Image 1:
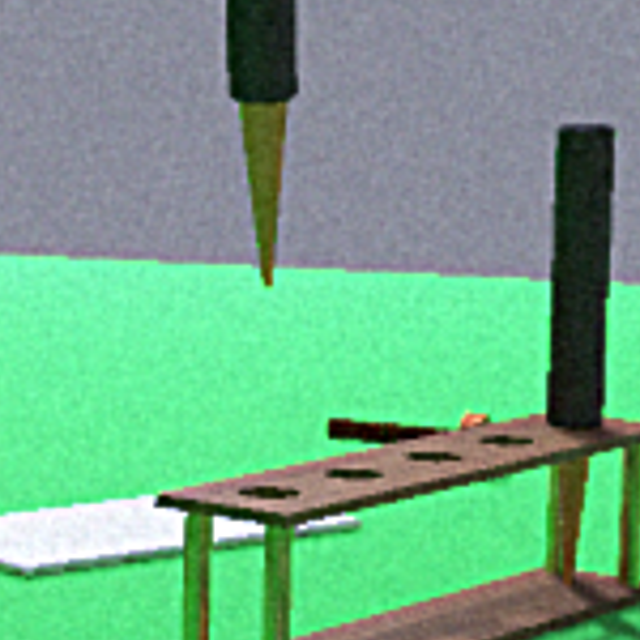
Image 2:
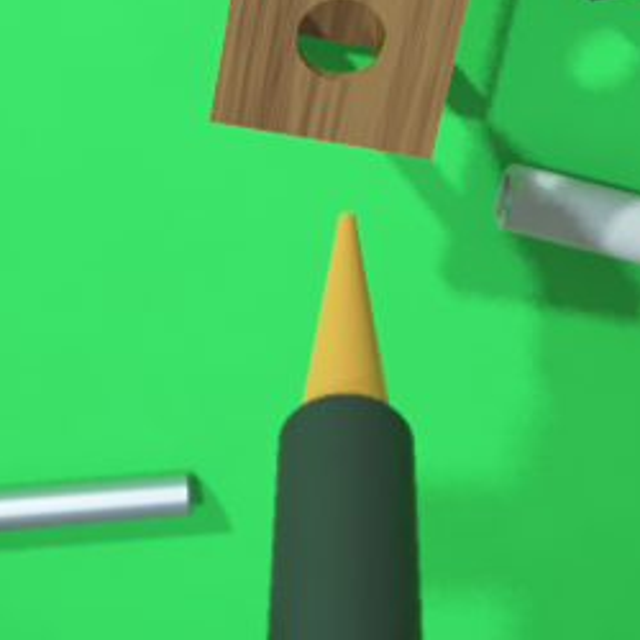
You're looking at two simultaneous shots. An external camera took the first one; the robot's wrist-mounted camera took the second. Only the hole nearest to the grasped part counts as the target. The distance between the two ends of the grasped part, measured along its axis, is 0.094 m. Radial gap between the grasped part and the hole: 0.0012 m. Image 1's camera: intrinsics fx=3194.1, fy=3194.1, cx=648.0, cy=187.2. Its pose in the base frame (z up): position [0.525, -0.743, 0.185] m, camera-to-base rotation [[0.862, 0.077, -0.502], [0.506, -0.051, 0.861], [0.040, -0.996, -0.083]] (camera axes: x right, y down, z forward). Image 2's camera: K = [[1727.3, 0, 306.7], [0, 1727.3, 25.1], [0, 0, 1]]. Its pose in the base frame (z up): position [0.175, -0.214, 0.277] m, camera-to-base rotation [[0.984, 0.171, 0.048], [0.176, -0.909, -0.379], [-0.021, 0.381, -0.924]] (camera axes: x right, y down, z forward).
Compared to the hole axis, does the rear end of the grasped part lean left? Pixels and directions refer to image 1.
Yes

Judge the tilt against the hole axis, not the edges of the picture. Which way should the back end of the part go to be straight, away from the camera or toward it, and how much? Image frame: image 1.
Away from the camera, 6 degrees.

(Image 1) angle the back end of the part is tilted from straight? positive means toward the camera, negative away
+6°

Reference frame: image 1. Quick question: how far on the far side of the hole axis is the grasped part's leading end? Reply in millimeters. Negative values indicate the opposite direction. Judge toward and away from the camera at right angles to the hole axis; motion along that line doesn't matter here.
-5
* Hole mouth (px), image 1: (269, 492)
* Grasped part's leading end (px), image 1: (267, 287)
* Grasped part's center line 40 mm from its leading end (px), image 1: (262, 59)
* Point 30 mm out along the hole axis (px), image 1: (274, 323)
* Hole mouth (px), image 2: (341, 40)
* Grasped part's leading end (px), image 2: (347, 219)
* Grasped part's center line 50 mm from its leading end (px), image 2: (345, 586)
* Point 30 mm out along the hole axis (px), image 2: (340, 149)
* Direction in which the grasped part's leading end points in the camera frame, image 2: [0.02, -0.48, 0.88]
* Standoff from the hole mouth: 37 mm
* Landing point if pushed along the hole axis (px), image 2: (347, 75)
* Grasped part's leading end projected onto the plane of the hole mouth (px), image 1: (261, 497)

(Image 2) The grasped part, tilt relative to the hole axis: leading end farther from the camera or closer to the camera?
Closer

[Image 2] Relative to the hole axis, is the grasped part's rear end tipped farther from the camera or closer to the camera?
Farther
